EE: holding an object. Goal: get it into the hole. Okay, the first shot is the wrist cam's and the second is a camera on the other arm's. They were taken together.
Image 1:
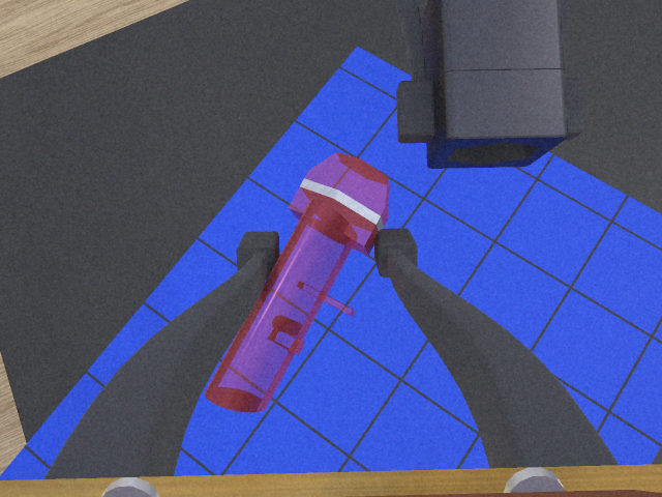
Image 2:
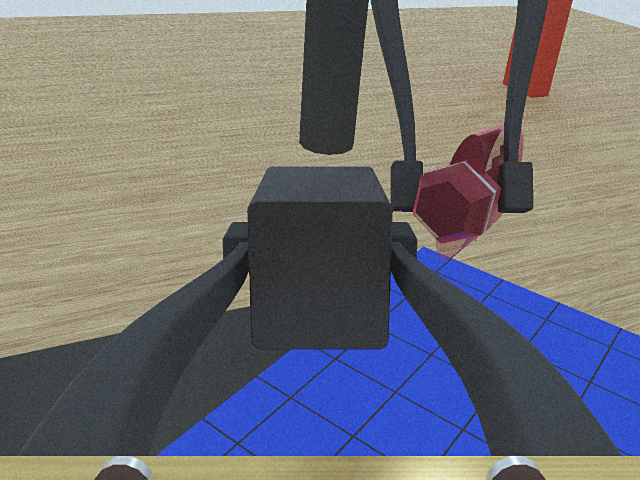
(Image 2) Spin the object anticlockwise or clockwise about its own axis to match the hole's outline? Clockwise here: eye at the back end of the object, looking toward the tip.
clockwise

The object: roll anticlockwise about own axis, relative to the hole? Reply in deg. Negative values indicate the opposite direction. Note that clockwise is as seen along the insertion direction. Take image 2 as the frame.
10

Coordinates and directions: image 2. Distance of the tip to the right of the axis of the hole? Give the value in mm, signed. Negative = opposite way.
34.7

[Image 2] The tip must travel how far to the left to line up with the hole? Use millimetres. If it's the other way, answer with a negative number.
34.7

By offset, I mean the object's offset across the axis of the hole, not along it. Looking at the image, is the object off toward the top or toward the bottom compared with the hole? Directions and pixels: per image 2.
It's off toward the top of the image.

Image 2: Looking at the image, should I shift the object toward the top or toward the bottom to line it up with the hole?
Shift it toward the bottom of the image.

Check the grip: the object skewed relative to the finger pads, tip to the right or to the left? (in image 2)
left

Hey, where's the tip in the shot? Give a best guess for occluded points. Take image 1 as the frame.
[363, 169]

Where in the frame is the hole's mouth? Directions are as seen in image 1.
[491, 154]

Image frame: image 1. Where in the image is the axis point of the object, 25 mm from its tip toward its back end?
[317, 253]

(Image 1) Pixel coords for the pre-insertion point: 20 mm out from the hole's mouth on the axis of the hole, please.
[495, 228]

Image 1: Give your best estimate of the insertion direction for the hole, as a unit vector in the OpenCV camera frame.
[-0.02, -0.99, 0.10]

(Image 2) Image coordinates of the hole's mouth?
[319, 225]

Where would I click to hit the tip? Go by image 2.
[441, 209]

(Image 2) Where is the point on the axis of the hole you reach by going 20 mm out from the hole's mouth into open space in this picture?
[319, 209]

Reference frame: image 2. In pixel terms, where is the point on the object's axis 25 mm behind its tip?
[467, 194]

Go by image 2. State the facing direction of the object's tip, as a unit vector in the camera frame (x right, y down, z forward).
[-0.50, 0.24, -0.83]

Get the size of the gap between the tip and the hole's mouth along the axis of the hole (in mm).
4.2

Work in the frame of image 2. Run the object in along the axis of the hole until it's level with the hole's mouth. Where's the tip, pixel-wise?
[444, 213]

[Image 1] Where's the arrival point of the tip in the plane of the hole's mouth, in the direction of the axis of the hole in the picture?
[363, 153]

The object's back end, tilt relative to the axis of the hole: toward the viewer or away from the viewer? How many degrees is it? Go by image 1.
6 degrees toward

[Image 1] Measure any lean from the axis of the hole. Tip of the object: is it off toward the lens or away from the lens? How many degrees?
Away from the lens, 6°
